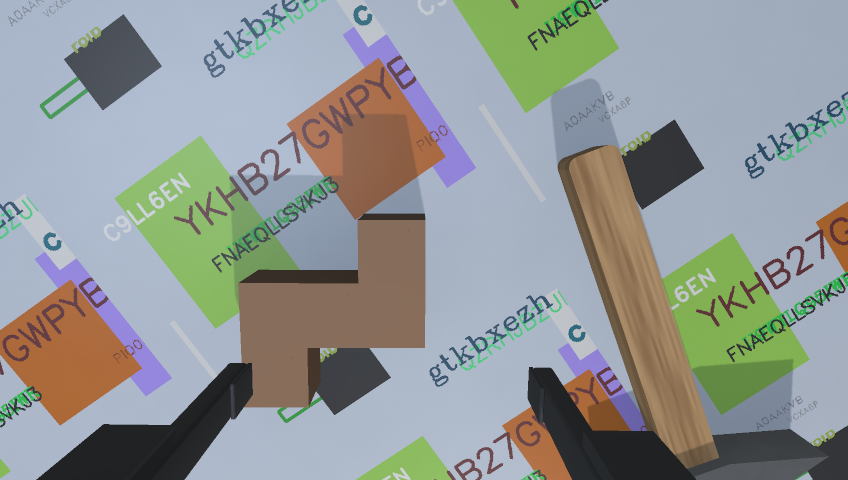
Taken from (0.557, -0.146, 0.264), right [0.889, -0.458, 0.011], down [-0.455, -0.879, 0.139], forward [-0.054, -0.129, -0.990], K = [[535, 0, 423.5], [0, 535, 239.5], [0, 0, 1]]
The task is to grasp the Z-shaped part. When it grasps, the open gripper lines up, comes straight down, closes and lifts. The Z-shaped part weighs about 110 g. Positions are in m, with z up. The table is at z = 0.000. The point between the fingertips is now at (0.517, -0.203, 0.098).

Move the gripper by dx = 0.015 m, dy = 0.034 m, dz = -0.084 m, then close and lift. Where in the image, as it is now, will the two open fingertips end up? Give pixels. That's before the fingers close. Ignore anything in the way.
(299, 231) and (489, 235)

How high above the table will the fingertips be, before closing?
0.014 m

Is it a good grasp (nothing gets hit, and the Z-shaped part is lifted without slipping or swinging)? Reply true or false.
true

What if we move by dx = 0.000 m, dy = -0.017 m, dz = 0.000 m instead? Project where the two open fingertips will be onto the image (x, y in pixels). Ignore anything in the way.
(279, 423) and (550, 426)

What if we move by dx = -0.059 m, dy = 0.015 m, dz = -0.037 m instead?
(130, 376) and (357, 379)

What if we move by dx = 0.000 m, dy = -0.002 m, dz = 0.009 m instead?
(246, 395) and (536, 399)

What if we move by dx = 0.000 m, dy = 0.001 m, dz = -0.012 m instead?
(263, 363) and (520, 367)
